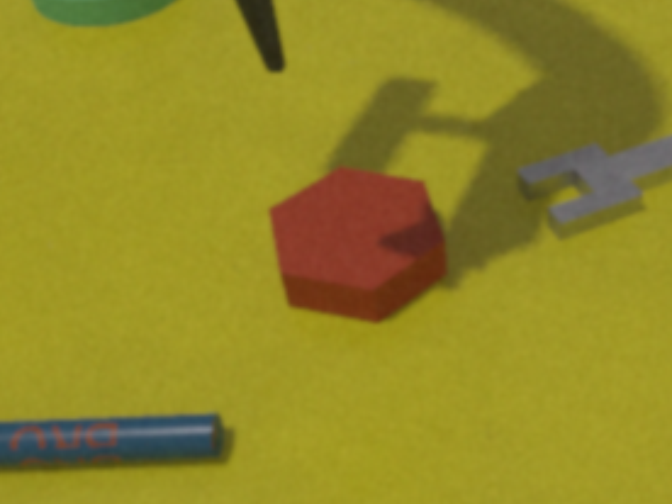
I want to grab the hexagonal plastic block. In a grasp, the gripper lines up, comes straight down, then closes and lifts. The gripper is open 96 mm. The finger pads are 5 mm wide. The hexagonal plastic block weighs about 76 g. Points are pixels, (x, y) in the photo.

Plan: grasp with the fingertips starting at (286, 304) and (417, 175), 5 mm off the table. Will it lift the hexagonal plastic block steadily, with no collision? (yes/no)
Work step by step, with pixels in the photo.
Way in: clear.
The fingers overlap it by 16 mm from their tips.
They meet a corner or a slope.
That's too steep for friction to hold.
Answer: no
